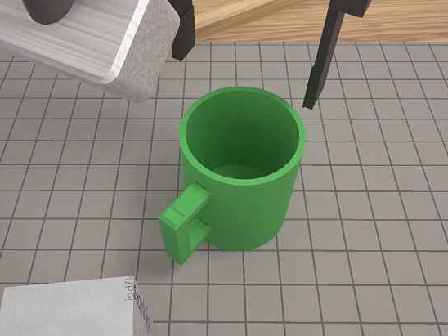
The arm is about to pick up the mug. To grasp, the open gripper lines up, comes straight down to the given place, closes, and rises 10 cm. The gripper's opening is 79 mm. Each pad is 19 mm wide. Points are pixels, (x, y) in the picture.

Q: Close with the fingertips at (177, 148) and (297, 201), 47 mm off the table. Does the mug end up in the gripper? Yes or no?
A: Yes
